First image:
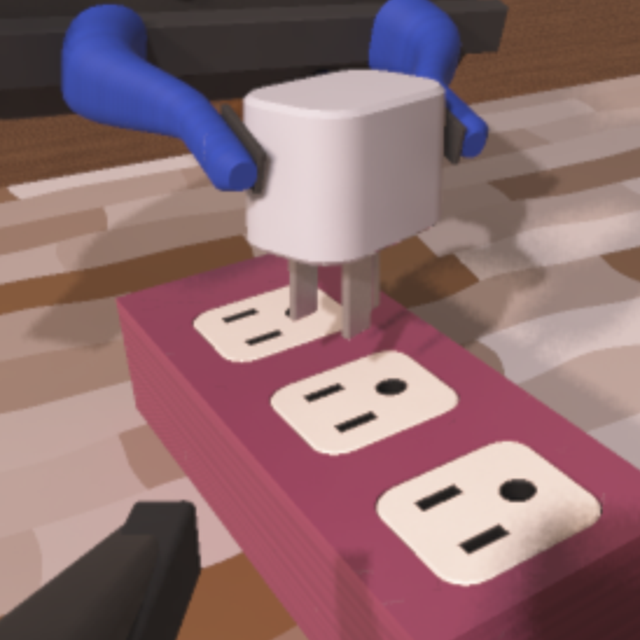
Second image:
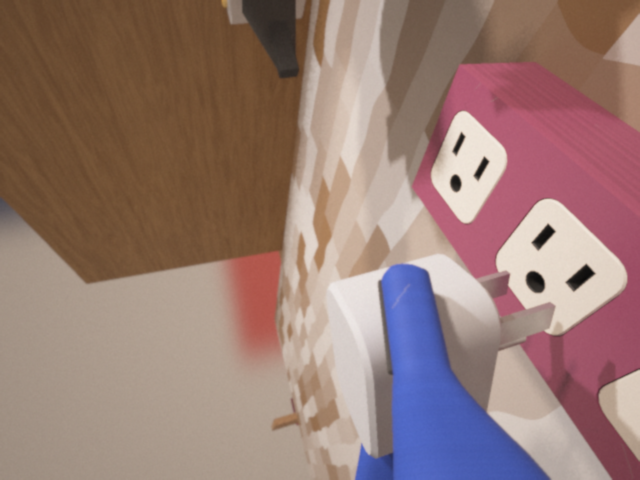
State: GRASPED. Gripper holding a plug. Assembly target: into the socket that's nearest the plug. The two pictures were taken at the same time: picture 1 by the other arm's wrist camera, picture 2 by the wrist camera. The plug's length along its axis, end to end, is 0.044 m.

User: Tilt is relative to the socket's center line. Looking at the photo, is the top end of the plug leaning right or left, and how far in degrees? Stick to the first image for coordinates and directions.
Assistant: Right, 5°
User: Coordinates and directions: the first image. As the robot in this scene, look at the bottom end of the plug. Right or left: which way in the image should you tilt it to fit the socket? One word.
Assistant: right
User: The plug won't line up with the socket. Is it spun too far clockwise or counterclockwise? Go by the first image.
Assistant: It's spun 23° too far counterclockwise.
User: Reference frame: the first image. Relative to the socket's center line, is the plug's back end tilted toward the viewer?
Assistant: No
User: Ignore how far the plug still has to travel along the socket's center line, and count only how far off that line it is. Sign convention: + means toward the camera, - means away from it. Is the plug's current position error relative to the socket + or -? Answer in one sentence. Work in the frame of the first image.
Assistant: The error is -.
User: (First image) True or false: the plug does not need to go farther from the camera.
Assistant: True
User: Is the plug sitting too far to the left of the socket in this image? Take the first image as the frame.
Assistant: Yes
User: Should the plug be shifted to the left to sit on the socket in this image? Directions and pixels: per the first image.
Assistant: No
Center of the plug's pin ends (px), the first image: (347, 316)
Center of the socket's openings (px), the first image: (364, 397)
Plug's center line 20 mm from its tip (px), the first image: (347, 216)
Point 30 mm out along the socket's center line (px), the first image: (349, 251)
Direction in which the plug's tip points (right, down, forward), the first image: [-0.04, 0.95, 0.30]
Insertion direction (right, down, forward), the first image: [0.04, 0.93, 0.36]
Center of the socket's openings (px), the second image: (548, 269)
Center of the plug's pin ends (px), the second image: (524, 314)
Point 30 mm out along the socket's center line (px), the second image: (447, 293)
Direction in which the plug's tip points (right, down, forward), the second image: [0.95, -0.23, 0.19]
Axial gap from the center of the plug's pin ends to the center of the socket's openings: 13 mm
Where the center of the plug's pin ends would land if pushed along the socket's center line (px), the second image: (566, 302)
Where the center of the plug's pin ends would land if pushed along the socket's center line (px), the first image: (353, 374)
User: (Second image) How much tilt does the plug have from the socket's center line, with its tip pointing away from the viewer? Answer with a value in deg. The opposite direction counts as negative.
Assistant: -6
